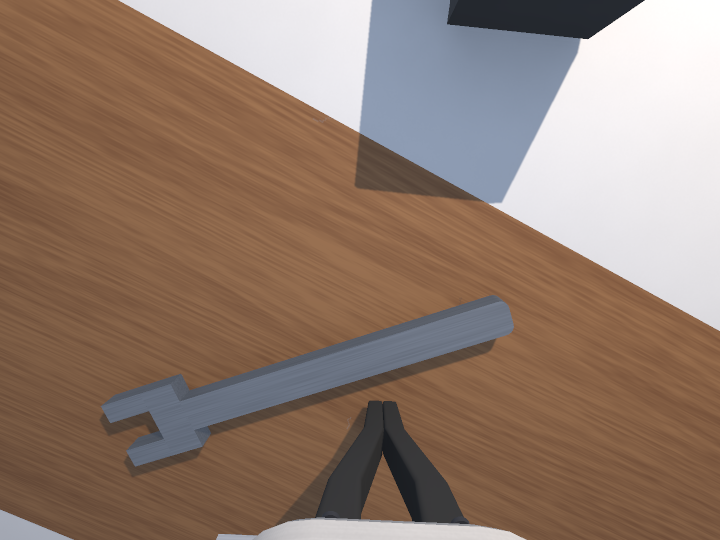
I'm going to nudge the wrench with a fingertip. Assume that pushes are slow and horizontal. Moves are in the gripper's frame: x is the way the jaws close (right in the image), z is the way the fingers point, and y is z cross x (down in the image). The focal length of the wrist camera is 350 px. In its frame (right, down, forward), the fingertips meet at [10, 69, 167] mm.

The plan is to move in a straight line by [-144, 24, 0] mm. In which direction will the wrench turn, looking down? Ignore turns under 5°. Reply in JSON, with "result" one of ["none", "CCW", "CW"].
{"result": "CW"}

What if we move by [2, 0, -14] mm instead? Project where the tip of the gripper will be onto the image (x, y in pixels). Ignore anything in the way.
[387, 434]
